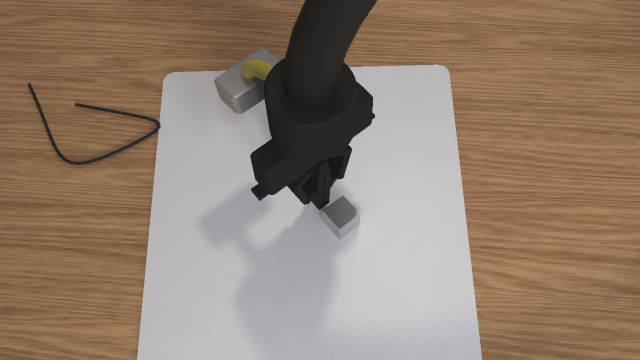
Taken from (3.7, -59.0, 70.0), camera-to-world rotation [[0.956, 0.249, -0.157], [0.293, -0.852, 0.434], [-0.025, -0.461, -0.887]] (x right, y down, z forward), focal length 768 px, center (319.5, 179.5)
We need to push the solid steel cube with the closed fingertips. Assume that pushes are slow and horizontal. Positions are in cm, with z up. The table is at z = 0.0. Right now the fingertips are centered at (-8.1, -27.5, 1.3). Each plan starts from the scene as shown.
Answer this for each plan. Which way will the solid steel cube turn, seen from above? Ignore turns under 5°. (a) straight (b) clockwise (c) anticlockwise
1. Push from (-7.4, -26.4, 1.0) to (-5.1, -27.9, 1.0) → b
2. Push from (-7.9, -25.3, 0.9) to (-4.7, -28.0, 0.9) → b
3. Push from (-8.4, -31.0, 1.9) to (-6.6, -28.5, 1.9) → b
